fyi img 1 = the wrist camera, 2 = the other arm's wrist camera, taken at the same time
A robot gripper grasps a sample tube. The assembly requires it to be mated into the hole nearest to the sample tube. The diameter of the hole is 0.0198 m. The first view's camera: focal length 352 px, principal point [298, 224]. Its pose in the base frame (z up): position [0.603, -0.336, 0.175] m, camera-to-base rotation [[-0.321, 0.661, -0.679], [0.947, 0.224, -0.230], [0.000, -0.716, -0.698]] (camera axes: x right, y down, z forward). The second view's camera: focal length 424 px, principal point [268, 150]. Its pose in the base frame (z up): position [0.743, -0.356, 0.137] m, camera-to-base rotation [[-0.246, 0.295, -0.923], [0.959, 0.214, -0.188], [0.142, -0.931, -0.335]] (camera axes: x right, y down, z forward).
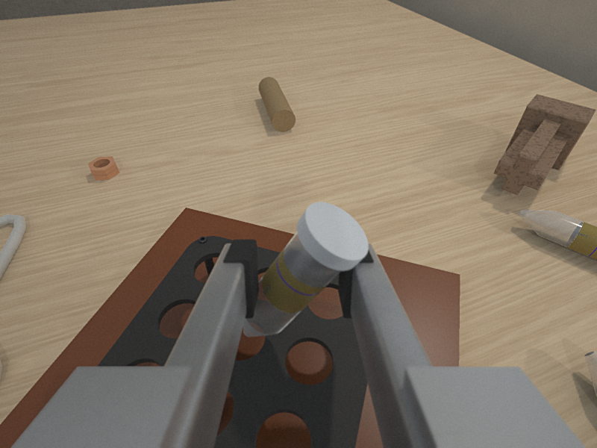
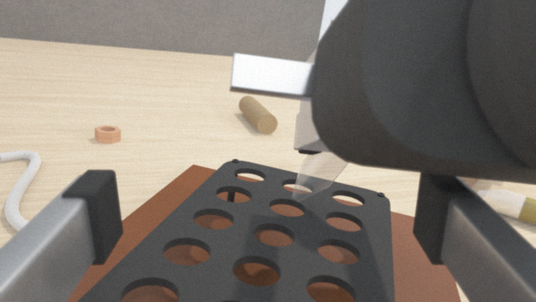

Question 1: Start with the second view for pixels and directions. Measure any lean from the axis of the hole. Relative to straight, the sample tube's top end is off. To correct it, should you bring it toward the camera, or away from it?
toward
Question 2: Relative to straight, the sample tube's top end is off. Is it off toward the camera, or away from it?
away
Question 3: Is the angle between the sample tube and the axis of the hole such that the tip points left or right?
left
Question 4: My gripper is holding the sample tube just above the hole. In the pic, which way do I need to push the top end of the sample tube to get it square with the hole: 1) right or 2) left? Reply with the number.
2
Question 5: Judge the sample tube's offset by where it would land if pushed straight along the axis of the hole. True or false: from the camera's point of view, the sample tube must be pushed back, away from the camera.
False
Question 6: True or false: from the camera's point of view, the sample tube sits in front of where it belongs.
False
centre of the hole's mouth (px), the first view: [241, 338]
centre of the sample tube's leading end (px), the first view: [248, 331]
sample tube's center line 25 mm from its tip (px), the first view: [275, 301]
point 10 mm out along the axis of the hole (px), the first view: [239, 325]
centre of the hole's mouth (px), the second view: [287, 207]
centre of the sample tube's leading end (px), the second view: [295, 198]
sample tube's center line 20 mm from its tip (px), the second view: [319, 170]
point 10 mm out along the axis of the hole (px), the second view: [290, 190]
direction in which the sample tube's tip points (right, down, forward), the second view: [-0.60, 0.77, 0.22]
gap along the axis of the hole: 5.2 mm
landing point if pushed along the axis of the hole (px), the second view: [293, 207]
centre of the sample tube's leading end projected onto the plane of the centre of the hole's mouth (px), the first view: [249, 337]
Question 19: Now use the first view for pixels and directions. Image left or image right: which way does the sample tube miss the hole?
Image right
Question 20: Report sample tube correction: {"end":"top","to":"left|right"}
{"end":"top","to":"left"}
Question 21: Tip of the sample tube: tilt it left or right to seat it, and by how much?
Right by 28°
